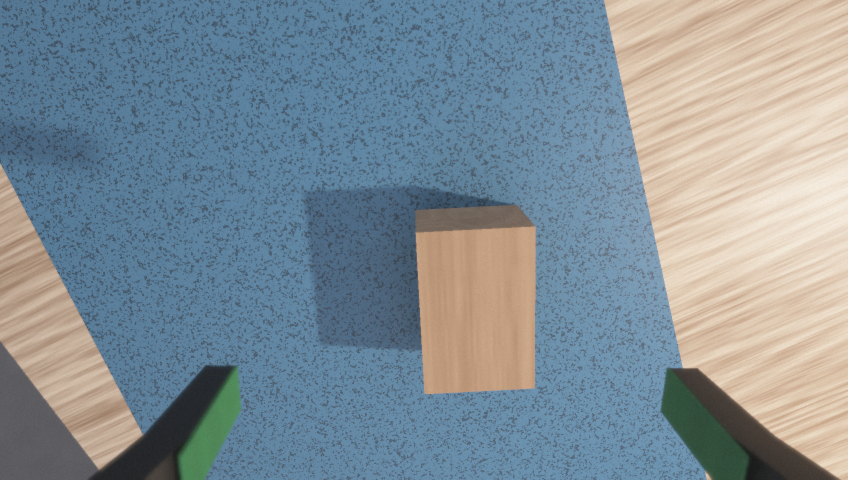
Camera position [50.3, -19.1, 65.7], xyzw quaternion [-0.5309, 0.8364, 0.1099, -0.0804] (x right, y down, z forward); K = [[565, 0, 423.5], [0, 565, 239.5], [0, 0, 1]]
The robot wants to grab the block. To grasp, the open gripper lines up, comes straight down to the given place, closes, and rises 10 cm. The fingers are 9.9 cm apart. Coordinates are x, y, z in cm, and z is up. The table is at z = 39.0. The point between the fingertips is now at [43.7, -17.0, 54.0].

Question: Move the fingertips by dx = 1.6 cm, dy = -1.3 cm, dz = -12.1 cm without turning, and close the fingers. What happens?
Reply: The fingers miss it, and close on air.

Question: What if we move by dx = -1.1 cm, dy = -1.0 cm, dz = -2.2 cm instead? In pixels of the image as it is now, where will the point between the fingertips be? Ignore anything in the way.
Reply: [495, 363]

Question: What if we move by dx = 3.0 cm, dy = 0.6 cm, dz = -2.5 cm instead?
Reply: [380, 258]

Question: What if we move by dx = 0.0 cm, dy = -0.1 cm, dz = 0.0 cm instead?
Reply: [458, 386]

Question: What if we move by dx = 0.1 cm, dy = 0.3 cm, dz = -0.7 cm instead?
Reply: [437, 374]

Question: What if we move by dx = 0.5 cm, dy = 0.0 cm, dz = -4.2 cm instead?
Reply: [437, 304]

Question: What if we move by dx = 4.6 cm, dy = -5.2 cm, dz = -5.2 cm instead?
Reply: [538, 99]

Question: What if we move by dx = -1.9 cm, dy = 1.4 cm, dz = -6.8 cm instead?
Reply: [425, 347]
